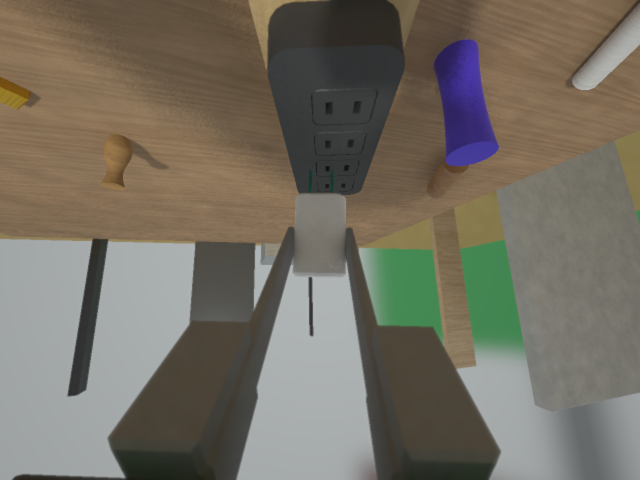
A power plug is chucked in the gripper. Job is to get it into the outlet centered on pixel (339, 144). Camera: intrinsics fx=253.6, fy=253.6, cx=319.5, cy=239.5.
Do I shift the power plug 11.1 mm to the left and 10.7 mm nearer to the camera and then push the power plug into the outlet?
Not yet. That move goes the wrong way. Tilt the power plug's tail end 3° to the right, pivoting on its tip. Shift the power plug 11.1 mm to the right and 10.7 mm nearer to the camera. Then slide it straight in.

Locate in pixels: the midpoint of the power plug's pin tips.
(321, 172)

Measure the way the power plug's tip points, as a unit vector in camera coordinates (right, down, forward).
[0.02, -0.98, 0.20]

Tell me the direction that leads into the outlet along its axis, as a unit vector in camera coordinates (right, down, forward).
[-0.03, -0.98, 0.21]

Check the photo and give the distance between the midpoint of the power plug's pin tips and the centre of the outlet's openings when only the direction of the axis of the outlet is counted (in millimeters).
11.1

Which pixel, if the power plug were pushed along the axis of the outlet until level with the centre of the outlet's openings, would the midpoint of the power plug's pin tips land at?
(320, 155)
